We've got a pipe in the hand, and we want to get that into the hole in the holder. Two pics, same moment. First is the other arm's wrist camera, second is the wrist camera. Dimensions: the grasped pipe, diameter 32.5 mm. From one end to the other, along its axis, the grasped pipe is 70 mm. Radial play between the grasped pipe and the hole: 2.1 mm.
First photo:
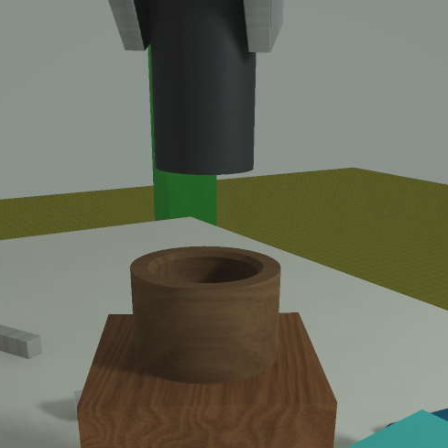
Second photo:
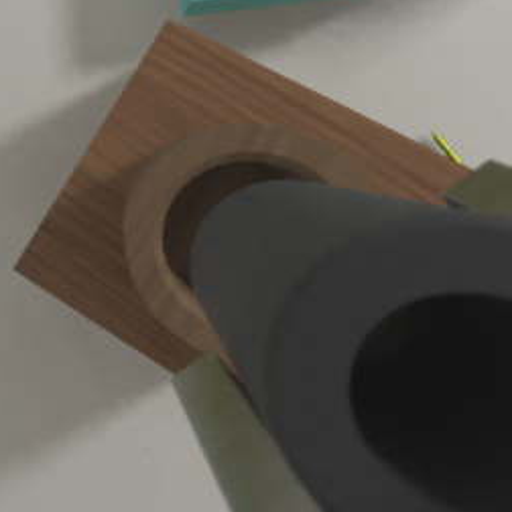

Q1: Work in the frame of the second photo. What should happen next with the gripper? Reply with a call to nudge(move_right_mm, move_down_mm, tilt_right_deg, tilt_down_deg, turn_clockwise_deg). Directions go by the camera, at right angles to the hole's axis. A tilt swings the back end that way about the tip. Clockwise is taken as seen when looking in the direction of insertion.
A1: nudge(-0.5, -0.6, 0, 0, 0)
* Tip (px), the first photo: (204, 167)
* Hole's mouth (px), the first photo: (205, 265)
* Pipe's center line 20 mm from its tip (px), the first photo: (204, 102)
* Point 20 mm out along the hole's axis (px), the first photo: (205, 208)
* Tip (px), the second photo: (290, 271)
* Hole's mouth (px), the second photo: (252, 244)
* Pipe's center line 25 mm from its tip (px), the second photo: (330, 299)
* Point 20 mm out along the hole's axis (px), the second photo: (271, 257)
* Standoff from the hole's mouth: 34 mm
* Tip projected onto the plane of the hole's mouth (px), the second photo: (255, 246)
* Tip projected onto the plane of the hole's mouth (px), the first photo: (205, 265)
